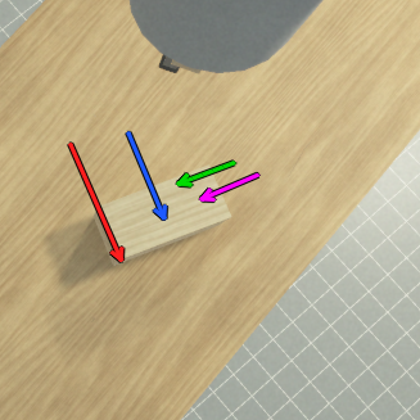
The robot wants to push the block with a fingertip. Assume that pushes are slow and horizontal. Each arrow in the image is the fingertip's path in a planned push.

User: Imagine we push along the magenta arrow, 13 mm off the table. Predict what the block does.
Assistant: It slides along with almost no turn.
